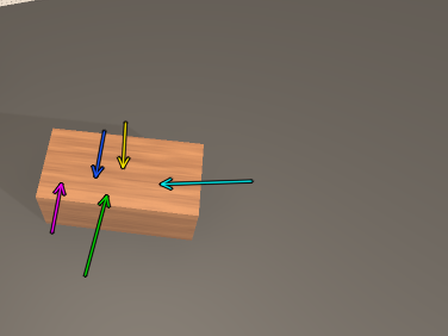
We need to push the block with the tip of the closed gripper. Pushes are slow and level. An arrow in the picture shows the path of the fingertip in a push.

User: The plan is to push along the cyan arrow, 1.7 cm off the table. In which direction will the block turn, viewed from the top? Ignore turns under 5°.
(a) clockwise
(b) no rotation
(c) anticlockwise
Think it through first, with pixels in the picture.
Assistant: The push goes from [251, 181] to [161, 184].
In the picture, it goes mostly left.
The center of mass is at [122, 184].
The push's line passes through the center of mass.
Pushing left, through the center of mass, slides it with almost no turn.
Answer: b
